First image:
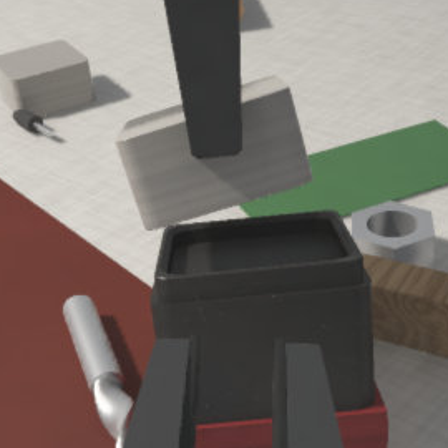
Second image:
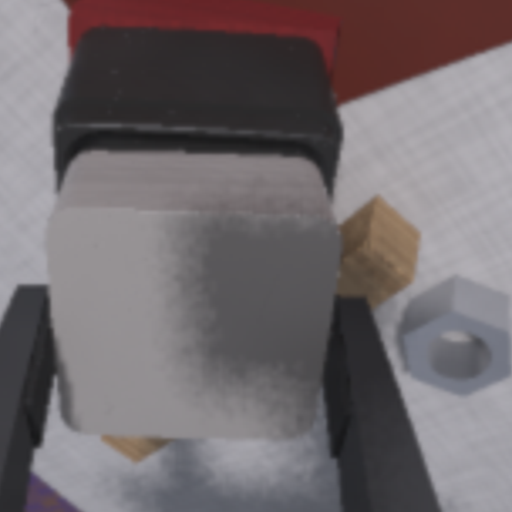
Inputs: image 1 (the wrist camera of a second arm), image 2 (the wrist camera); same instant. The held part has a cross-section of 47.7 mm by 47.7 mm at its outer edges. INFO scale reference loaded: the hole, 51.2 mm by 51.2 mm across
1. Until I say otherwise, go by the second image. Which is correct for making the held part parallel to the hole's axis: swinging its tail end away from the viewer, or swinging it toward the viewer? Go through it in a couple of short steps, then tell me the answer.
If it were straight, the held part would be seen about 41° from end-on
It's seen about 30° from end-on
Its tail end leans 41 - 30 = 11° toward the viewer, so its leading end points away from the viewer
=> away
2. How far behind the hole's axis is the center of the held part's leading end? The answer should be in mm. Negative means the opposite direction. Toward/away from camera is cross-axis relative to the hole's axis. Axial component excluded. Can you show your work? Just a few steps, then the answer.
The second image: leading end at [191, 264], hole at [191, 240]
The first image: leading end at [226, 190], hole at [254, 240]
Let g be the gap along the axis, d the offset away from the second image's camera, and s the offset to the right in the second image
s ≈ 0.2 mm
In the second image it looks 4.8 mm out along the axis: 0.63 g + 0.77 d = 4.8
In the first image it looks 15.2 mm out along the axis: 0.96 g + 0.01 d + 0.27 s = 15.2
Solving: g = 15.8 mm, d = -6.7 mm
=> -6.7
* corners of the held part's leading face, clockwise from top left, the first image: [152, 196], [296, 153], [315, 181], [143, 233]
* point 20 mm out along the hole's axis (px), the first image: [248, 173]
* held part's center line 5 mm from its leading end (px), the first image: [221, 173]
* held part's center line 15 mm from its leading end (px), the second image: [191, 305]
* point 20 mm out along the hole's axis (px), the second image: [189, 303]
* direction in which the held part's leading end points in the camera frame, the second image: [0.01, -0.53, 0.85]
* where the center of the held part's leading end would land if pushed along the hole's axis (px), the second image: [193, 216]
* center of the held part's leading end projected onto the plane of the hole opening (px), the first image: [231, 242]
